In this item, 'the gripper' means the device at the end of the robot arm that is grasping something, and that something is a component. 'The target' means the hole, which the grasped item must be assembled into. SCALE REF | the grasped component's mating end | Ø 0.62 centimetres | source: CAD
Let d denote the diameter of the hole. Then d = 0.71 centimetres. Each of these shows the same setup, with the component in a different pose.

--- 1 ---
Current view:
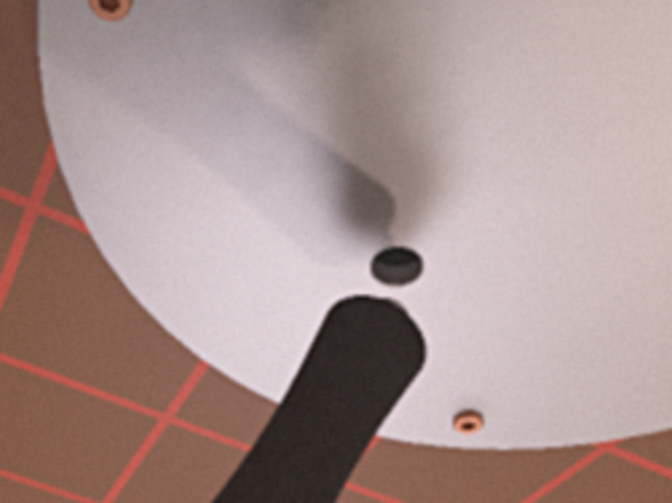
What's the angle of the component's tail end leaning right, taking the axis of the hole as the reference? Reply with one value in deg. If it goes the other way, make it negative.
-20
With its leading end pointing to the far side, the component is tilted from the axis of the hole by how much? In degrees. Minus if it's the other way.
8
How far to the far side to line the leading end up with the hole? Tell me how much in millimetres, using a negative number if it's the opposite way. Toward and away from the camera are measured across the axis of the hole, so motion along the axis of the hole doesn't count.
-1
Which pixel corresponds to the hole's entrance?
(396, 267)
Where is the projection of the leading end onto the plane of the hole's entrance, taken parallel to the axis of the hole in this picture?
(391, 273)

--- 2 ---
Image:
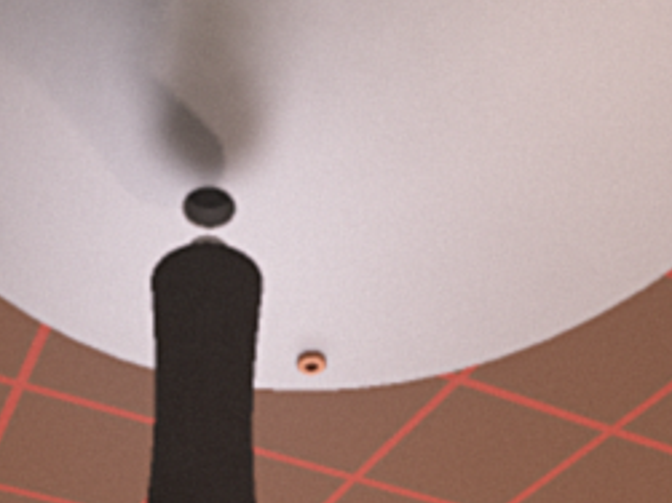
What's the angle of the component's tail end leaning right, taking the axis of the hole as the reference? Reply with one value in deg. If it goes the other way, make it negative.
0
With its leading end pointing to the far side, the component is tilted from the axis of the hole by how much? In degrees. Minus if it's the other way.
0
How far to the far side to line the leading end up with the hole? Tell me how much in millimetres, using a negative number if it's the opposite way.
0
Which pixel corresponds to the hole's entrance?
(209, 208)
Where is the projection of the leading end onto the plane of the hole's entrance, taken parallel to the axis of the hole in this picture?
(209, 208)

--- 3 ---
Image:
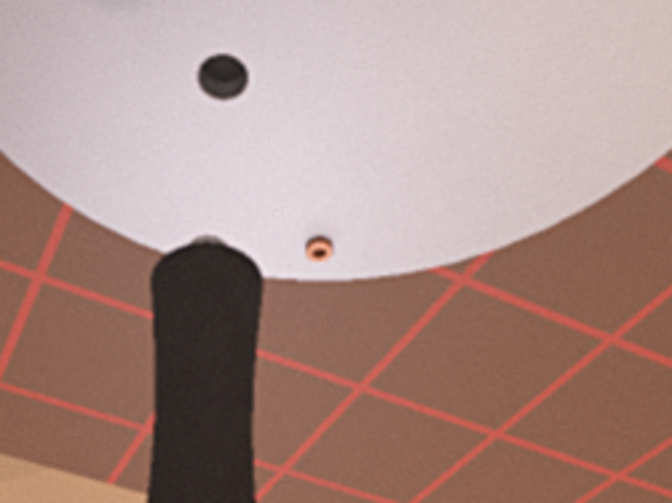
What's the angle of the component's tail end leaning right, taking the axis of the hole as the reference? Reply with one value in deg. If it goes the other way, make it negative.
2
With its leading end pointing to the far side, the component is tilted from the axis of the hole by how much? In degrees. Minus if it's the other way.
0
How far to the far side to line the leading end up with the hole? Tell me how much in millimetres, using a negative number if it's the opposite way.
-3
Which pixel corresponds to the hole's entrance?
(222, 77)
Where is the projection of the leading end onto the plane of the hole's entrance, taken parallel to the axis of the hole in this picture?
(218, 96)

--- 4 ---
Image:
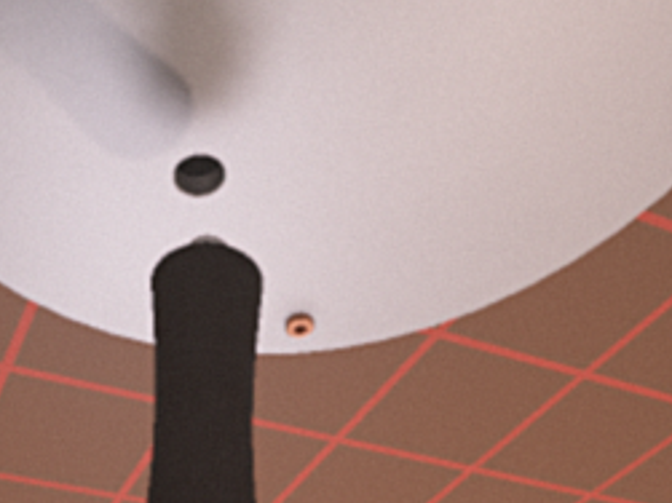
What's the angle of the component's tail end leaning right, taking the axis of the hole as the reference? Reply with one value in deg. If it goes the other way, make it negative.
-5
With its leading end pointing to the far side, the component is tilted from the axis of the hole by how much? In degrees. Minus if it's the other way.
1
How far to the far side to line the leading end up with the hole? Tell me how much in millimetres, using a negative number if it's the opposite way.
0
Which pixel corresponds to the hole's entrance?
(199, 176)
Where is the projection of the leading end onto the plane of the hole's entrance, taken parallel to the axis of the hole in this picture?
(200, 176)

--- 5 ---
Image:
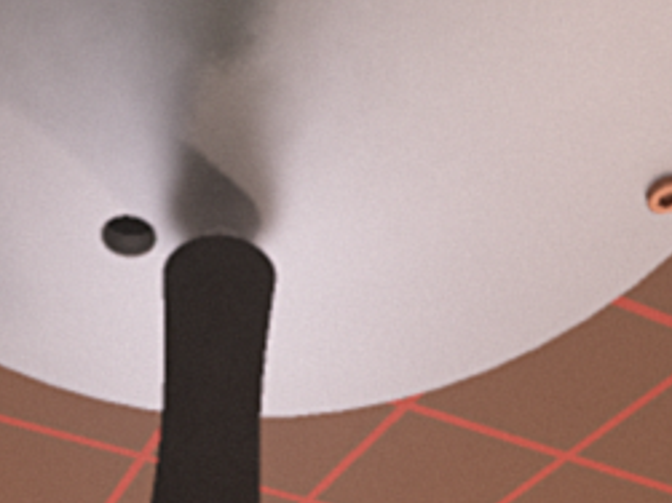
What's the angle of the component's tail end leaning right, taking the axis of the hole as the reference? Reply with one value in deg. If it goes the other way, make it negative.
-1
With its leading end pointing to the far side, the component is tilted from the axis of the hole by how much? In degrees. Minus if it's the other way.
-1
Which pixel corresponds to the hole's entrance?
(128, 236)
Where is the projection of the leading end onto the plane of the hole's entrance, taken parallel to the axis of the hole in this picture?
(221, 242)

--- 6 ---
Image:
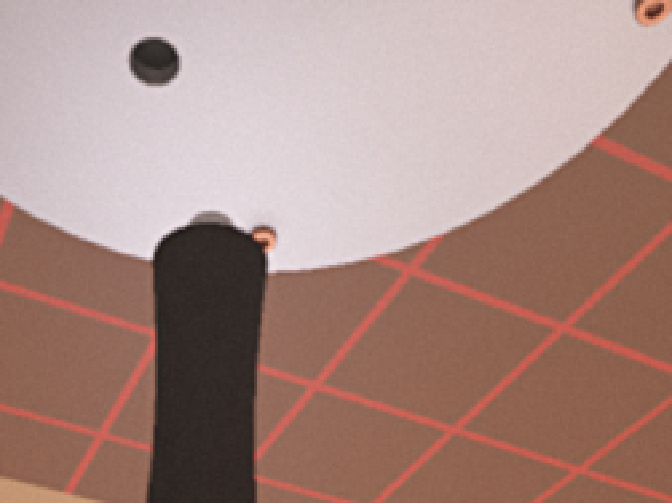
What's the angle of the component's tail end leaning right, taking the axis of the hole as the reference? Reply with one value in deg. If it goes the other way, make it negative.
0
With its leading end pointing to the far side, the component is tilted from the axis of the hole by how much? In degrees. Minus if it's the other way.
-7
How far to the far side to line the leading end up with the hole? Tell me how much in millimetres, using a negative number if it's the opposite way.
-1
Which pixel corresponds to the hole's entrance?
(154, 62)
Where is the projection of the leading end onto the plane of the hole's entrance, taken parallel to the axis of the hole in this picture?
(214, 73)

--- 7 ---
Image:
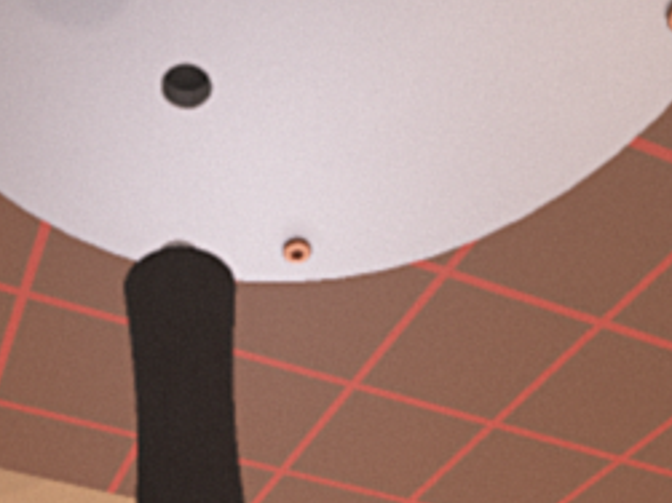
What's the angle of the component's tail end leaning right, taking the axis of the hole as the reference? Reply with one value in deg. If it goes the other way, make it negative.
4
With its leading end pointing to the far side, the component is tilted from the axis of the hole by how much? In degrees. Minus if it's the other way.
1
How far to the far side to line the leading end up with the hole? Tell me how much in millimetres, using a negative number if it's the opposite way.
-3
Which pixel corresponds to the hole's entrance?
(186, 87)
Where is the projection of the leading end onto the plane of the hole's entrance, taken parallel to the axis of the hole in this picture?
(184, 105)

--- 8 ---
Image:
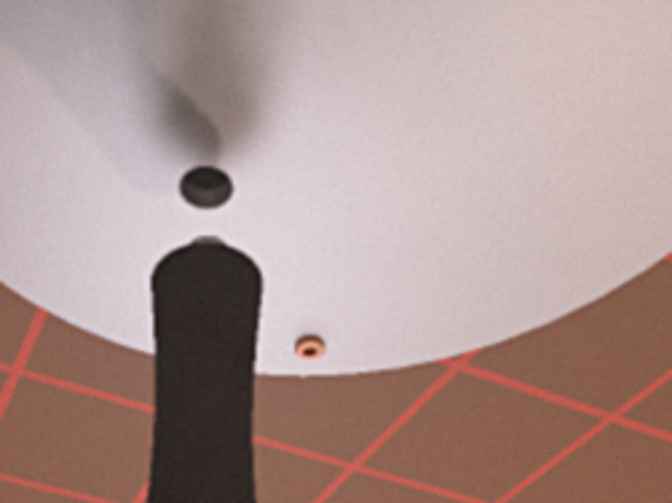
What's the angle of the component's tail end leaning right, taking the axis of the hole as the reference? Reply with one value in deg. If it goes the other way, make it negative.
0
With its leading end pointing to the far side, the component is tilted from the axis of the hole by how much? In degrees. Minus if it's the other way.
0
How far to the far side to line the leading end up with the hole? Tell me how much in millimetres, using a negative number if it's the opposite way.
-2
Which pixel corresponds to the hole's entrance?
(206, 188)
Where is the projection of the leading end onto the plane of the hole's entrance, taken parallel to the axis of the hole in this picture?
(209, 200)
